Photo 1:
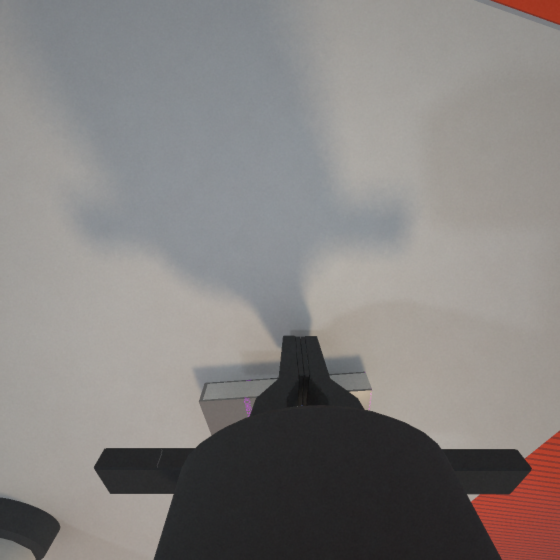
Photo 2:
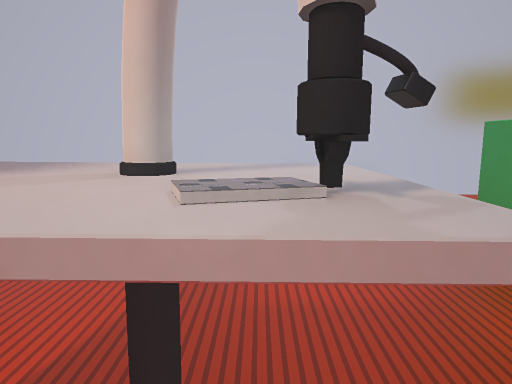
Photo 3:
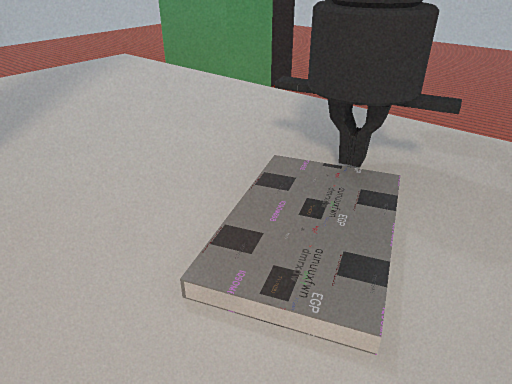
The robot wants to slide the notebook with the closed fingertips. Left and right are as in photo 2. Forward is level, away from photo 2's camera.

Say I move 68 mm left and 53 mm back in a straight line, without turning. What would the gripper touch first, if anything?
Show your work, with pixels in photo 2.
Path of the gripper's tip: (330, 186) to (270, 193)
Height above the table: 6 mm to 6 mm
After 16 mm, a finger hits the notebook at (315, 183).
Answer: The notebook
